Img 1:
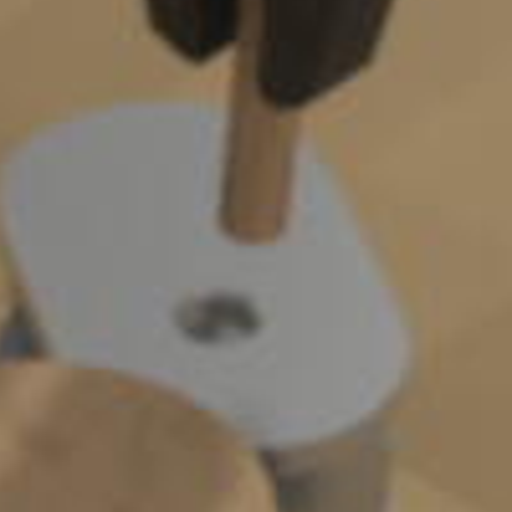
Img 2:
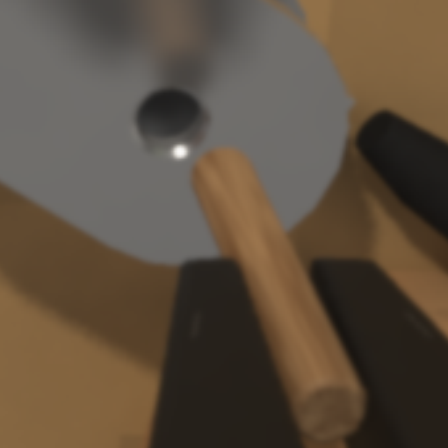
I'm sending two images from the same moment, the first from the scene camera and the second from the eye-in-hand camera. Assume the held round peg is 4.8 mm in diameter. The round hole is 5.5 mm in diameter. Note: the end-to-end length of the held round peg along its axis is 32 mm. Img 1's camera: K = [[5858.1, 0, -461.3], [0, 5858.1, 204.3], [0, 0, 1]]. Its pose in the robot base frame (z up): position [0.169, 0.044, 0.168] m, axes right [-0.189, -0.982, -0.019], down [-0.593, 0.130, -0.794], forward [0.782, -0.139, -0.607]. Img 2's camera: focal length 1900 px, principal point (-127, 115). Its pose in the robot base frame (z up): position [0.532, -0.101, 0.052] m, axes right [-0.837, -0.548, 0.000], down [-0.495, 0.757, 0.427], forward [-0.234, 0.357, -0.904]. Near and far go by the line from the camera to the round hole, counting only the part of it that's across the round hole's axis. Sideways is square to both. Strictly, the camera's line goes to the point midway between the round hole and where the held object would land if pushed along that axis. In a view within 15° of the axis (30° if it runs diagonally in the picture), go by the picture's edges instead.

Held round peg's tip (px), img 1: (251, 227)
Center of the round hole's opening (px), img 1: (216, 316)
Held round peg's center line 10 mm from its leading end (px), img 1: (264, 113)
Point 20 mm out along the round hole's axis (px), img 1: (231, 85)
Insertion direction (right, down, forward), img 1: [0.02, 0.79, 0.61]
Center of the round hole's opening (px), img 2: (170, 122)
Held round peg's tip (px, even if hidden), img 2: (220, 172)
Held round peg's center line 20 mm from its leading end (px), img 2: (282, 308)
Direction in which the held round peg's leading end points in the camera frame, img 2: [-0.05, -0.43, 0.90]
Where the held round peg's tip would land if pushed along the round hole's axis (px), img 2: (202, 121)
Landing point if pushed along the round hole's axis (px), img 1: (244, 332)

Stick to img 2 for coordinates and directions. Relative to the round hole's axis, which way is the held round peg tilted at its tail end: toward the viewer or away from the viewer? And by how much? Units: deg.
1 degree away

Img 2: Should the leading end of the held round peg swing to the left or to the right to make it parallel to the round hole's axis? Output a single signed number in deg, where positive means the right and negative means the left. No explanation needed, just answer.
2

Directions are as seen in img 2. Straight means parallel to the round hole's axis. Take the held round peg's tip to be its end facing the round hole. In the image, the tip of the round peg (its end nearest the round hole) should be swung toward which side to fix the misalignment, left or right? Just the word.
right

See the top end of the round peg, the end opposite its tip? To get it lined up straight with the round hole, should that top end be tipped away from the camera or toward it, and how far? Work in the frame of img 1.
Away from the camera, 2 degrees.

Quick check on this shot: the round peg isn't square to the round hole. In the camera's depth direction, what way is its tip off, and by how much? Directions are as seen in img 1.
Away from the camera, 2°
